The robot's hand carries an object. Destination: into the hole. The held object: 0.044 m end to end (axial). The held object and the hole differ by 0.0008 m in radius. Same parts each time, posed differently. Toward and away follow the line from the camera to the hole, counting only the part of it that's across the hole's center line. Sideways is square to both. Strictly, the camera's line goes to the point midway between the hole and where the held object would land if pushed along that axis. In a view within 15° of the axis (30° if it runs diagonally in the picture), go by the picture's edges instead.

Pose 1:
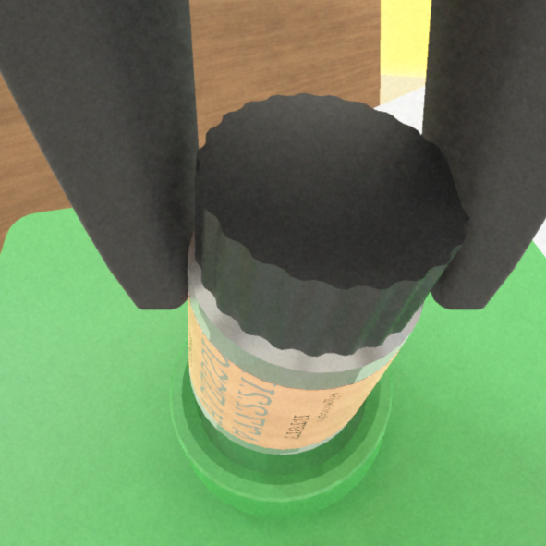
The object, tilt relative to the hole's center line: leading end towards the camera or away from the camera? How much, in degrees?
Away, 4 degrees
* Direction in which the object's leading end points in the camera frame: [-0.17, 0.67, 0.72]

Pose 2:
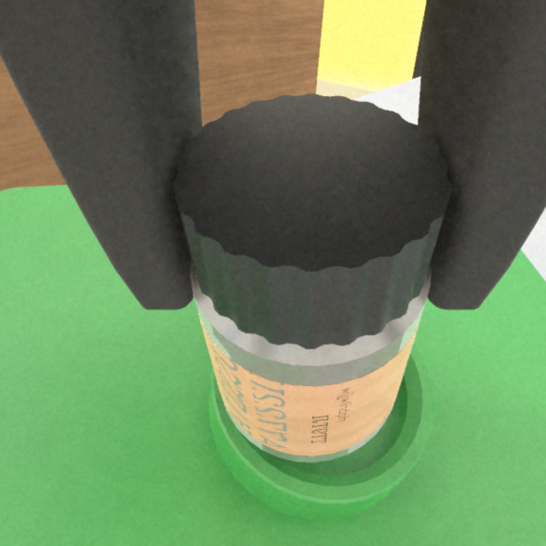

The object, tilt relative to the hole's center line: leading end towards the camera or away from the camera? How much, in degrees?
Away, 4 degrees
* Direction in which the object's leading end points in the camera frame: [0.00, 0.72, 0.70]

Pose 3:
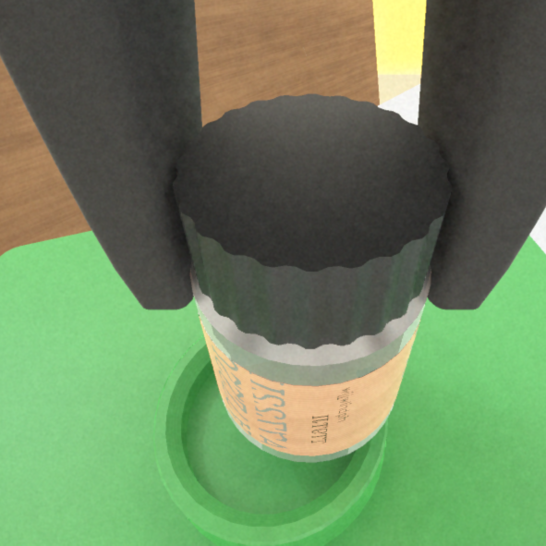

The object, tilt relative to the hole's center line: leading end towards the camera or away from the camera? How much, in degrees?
Away, 1 degree
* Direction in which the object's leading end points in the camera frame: [0.00, 0.72, 0.70]

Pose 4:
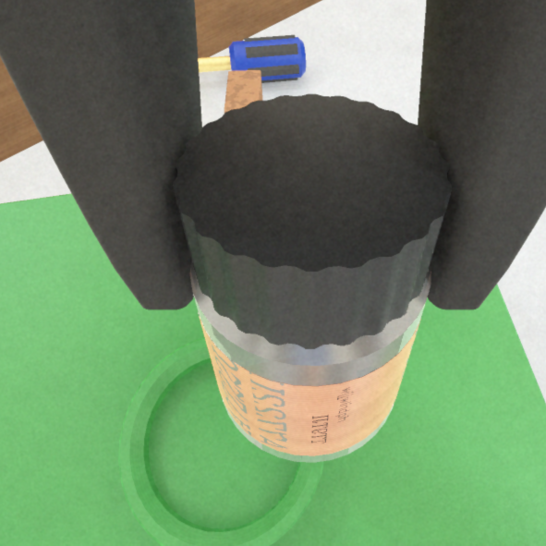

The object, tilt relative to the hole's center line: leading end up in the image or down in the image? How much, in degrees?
Down, 19 degrees
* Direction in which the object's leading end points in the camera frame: [0.00, 0.72, 0.70]

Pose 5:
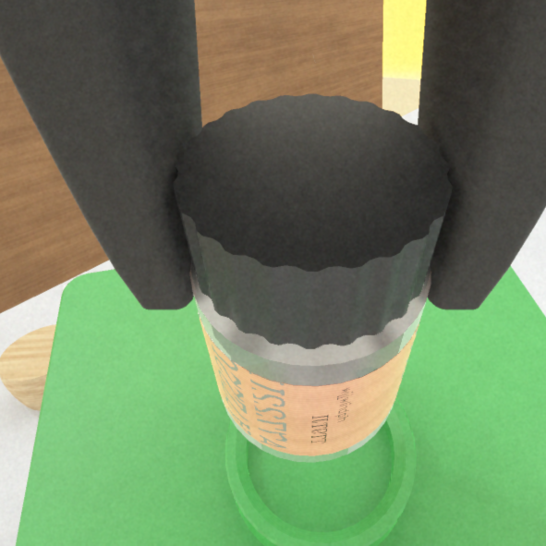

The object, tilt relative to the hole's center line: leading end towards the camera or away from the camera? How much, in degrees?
0 degrees
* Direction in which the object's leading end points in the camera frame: [0.00, 0.72, 0.70]

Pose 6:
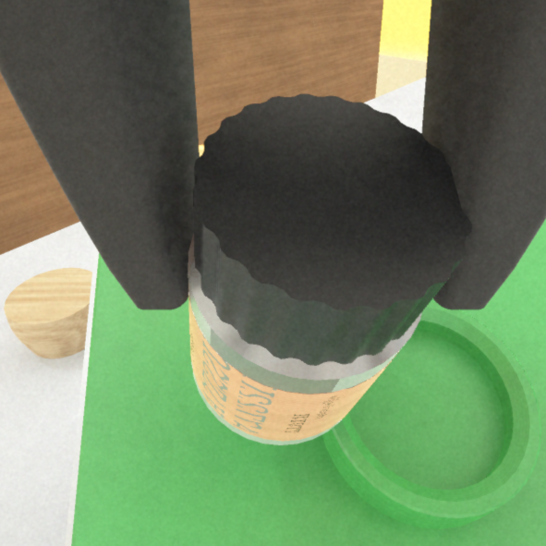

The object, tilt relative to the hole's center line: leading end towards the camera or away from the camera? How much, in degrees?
Away, 1 degree
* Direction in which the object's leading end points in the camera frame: [-0.17, 0.62, 0.77]

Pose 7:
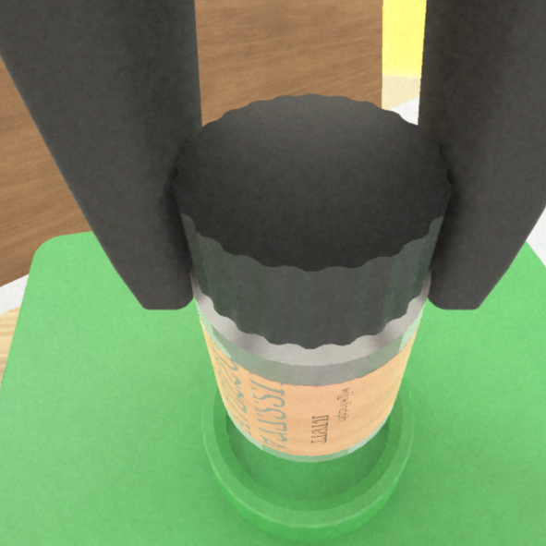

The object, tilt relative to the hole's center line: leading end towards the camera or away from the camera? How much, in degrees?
0 degrees
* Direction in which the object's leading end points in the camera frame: [0.00, 0.72, 0.70]

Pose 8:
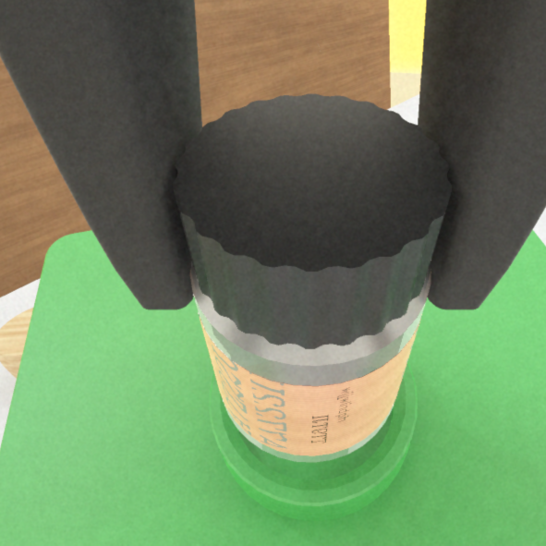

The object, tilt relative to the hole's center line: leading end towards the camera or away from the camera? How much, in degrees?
0 degrees
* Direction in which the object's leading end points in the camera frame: [0.00, 0.72, 0.70]
